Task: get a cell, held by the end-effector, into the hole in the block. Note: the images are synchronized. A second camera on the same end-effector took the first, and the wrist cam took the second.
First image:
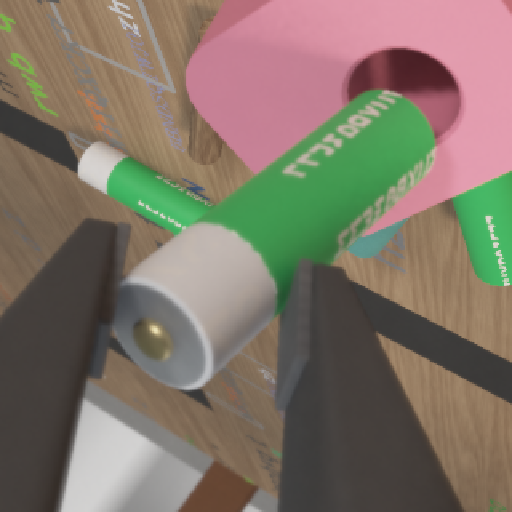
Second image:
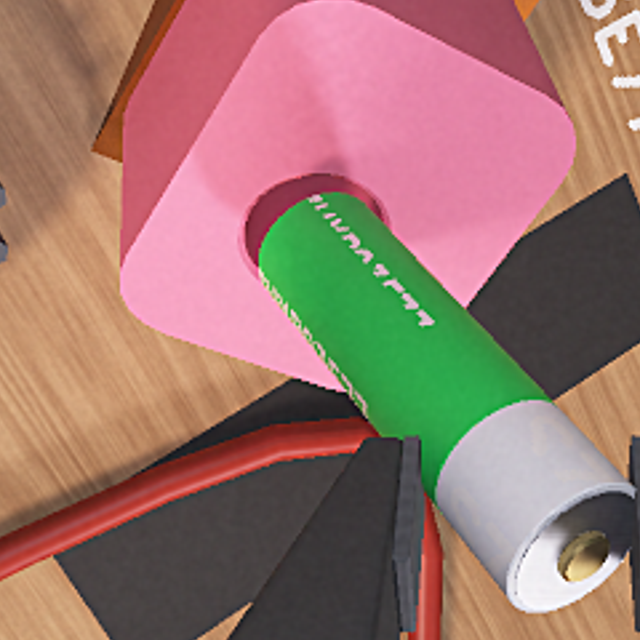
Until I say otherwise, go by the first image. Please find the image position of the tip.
(390, 137)
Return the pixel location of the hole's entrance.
(402, 100)
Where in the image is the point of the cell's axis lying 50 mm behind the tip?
(156, 336)
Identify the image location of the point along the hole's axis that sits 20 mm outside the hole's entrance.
(375, 189)
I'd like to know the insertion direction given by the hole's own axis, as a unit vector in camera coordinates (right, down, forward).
[0.23, -0.67, 0.70]
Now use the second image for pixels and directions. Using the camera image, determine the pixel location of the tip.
(317, 247)
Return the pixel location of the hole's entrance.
(315, 236)
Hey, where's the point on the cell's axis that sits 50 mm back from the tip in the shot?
(579, 551)
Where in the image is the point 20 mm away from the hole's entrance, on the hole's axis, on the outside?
(334, 351)
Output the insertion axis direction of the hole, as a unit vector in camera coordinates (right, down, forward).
[-0.22, -0.61, 0.76]
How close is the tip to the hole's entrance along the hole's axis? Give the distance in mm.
5.4 mm
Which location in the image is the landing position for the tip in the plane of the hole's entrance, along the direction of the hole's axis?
(312, 219)
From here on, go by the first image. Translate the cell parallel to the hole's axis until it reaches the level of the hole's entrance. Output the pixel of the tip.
(397, 114)
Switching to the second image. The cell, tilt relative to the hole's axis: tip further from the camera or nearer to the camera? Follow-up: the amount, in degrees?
nearer, 1°
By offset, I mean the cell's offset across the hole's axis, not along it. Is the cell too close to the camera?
Yes.
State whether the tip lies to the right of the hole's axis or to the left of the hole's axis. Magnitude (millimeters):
0.0 mm
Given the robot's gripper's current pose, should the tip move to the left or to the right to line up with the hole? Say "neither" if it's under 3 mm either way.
neither
